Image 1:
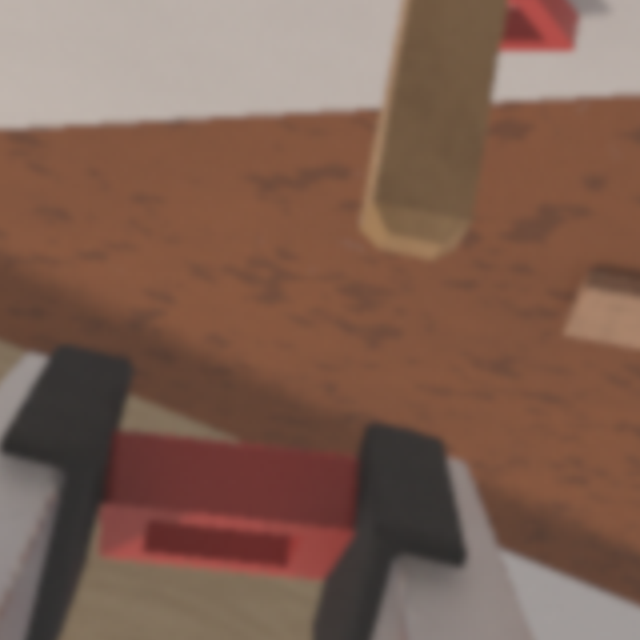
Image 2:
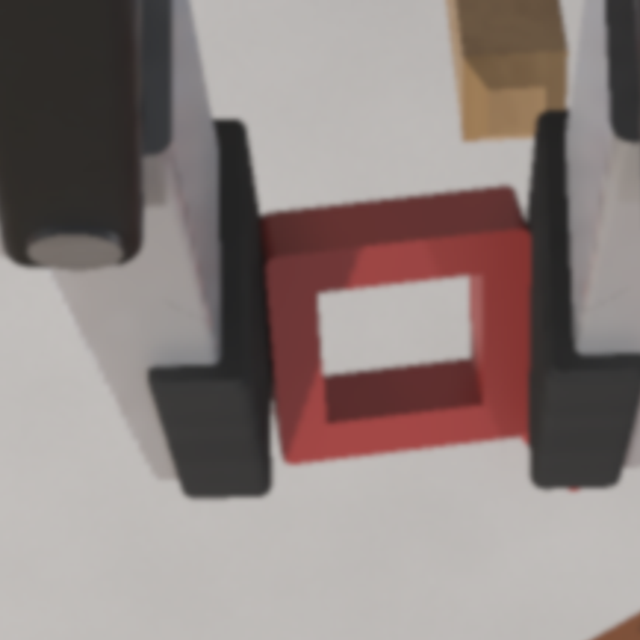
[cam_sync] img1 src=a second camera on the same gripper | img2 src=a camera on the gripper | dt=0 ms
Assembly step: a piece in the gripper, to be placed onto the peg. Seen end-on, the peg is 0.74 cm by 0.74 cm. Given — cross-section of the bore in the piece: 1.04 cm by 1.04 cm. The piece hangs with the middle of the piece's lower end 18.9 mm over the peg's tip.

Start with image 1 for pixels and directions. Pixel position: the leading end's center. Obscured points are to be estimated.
(227, 471)
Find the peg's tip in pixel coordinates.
(410, 246)
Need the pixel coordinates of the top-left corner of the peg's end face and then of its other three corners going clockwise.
(387, 233), (442, 245), (432, 259), (380, 248)
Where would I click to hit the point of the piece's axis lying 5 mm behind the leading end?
(220, 543)
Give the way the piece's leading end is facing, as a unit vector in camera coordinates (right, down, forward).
[0.08, -0.90, 0.43]
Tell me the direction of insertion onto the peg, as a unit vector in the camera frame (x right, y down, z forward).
[0.18, -0.92, 0.35]
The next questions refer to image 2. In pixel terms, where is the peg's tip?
(516, 112)
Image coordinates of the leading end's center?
(390, 303)
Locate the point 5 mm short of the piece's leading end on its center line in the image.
(402, 349)
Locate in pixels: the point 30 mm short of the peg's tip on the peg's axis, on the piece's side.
(559, 414)
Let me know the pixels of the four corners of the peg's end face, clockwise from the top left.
(488, 90), (546, 87), (545, 133), (488, 137)
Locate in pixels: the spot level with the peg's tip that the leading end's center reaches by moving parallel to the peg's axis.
(374, 119)
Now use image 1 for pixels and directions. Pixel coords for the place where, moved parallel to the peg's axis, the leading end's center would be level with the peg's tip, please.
(278, 218)
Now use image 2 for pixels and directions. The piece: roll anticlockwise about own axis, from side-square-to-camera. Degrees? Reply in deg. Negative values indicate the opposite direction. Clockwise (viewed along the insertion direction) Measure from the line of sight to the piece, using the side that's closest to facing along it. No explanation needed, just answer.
-9
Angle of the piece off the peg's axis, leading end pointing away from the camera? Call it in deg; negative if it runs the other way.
5
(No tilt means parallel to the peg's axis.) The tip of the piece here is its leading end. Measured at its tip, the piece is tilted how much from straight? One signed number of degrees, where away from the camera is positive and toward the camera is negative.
+5°
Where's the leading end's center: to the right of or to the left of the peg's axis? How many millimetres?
10 mm left
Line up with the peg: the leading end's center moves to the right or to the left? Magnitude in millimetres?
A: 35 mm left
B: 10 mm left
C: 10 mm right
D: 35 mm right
C
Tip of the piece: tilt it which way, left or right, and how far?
6° to the right
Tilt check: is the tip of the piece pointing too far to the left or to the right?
left
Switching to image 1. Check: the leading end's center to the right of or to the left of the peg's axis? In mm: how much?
10 mm left
